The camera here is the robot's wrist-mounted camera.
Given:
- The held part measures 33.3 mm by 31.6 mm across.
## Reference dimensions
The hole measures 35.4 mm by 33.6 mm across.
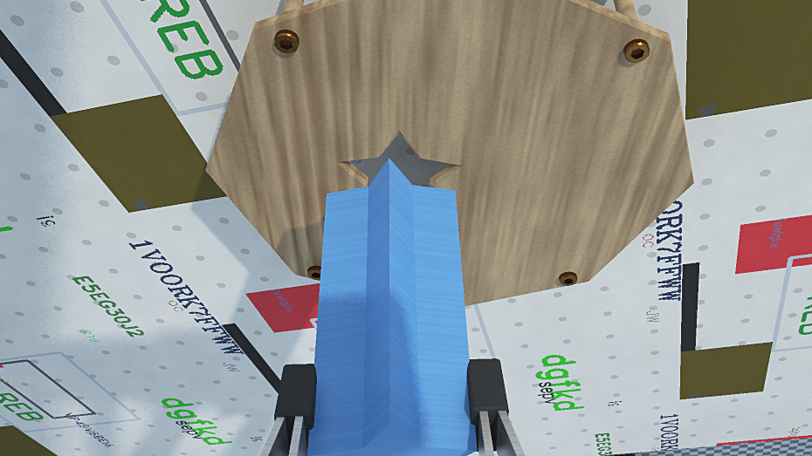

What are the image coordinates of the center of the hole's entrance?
(398, 178)

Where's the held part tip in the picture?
(391, 206)

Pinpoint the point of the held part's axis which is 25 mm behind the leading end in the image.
(392, 281)

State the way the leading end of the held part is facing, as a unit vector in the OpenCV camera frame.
[-0.03, -0.74, 0.67]

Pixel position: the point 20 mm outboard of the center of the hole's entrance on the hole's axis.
(397, 228)

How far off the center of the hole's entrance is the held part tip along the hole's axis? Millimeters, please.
30 mm

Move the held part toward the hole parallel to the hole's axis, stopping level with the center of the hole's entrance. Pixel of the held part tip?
(395, 127)

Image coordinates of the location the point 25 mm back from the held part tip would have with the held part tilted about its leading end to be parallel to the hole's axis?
(388, 284)

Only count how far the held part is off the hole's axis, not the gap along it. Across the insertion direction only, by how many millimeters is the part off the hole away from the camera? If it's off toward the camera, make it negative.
-22 mm

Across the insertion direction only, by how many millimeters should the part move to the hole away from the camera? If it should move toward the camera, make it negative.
+22 mm

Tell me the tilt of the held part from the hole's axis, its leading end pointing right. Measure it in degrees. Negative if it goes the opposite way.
-2

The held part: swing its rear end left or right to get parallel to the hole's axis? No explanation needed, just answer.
Left

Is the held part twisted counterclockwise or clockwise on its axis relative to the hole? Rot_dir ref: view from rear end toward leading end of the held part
Counterclockwise

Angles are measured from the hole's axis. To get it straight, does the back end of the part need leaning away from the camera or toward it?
Away from the camera

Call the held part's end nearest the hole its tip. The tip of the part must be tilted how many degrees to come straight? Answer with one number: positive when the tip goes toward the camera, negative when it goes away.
+3°
